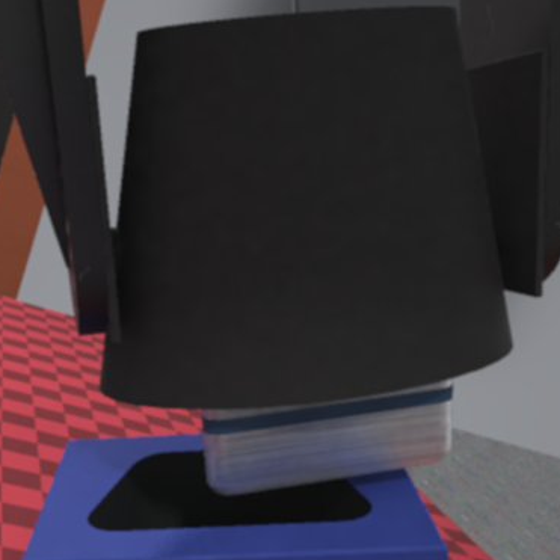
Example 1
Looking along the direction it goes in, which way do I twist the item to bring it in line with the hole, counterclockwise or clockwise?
Twist it 12° clockwise.
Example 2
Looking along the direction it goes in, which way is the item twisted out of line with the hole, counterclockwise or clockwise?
It's twisted 12° counterclockwise out of line.
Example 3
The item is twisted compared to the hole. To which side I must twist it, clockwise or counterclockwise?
Clockwise
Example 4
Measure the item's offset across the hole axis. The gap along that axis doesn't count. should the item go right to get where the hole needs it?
no
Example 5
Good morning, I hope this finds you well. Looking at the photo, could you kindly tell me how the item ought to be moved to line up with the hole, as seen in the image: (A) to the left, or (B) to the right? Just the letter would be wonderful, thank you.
A
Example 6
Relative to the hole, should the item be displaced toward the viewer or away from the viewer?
Toward the viewer
